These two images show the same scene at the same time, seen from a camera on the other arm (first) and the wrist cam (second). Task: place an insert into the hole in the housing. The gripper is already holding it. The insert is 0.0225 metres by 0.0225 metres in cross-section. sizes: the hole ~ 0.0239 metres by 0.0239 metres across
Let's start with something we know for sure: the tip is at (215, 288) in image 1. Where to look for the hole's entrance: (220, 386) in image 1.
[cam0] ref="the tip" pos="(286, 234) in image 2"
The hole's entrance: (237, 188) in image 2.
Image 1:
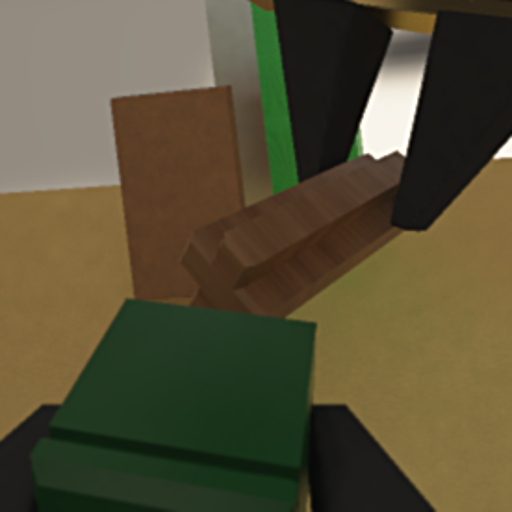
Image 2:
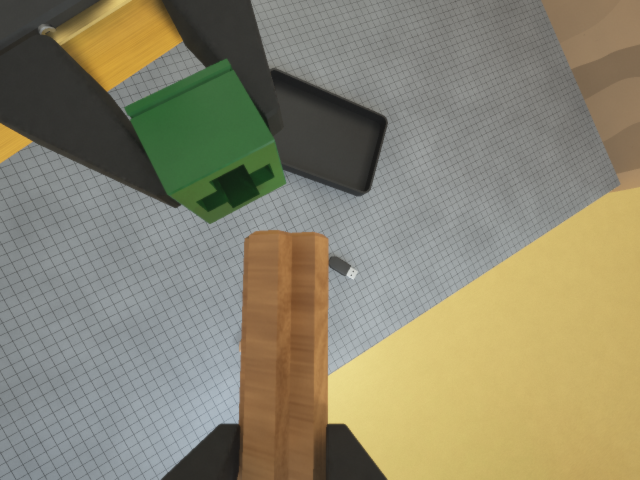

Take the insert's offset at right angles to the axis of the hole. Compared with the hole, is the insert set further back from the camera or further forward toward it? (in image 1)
Further forward

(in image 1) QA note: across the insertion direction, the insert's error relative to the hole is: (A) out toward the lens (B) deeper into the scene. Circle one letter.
A

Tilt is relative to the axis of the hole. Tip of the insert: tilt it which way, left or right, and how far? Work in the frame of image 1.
30° to the right

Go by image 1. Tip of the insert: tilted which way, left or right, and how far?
30° to the left

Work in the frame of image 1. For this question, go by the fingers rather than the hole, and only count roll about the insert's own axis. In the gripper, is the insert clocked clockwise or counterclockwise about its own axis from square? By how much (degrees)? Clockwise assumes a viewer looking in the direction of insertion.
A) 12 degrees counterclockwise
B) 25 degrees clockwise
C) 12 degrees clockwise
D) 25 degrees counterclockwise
D

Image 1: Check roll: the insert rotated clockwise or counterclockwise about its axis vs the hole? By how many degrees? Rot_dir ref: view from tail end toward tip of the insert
26 degrees counterclockwise
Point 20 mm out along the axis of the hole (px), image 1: (244, 306)
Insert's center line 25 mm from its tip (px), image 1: (291, 244)
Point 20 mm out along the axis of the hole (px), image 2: (268, 244)
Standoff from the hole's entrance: 20.5 mm
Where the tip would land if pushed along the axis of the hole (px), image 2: (253, 175)
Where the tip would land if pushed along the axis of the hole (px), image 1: (184, 367)

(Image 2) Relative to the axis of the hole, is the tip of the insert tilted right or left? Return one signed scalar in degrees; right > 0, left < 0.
30

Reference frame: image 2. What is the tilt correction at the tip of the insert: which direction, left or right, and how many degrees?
Left, 30°
